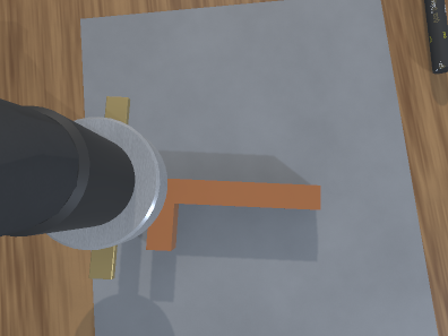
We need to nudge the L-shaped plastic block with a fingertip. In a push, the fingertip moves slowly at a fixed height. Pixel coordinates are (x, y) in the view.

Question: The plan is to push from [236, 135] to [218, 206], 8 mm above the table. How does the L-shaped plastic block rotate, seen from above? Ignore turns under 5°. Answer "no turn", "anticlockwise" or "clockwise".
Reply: no turn
